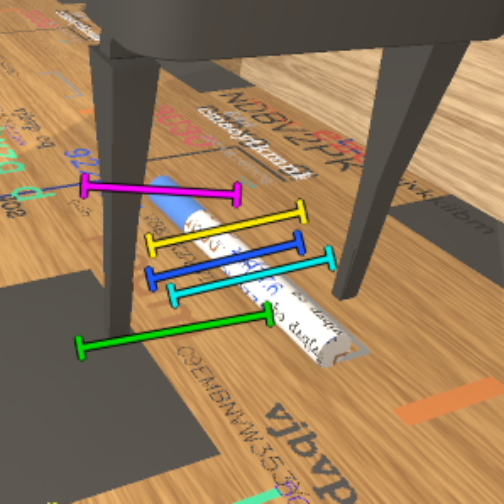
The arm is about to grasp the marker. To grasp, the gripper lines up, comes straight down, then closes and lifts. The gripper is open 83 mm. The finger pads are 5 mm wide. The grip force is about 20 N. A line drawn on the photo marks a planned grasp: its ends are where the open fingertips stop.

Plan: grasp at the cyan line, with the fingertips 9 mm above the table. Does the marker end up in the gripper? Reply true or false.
true
